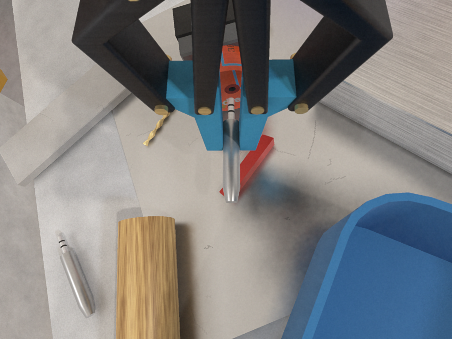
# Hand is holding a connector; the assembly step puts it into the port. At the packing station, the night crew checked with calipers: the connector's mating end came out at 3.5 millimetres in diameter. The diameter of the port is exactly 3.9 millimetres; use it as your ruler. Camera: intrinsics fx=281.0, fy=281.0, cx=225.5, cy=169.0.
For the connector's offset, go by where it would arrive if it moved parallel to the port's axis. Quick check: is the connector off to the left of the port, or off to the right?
It's off to the left.
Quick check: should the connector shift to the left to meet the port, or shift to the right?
It should shift to the right.
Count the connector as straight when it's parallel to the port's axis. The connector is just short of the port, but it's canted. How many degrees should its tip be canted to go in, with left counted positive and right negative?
+8°
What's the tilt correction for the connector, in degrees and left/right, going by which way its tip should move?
8° left
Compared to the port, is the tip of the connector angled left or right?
Right.
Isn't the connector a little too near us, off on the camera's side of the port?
Yes
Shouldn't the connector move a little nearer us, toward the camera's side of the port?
No
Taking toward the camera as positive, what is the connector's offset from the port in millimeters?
3.0 mm
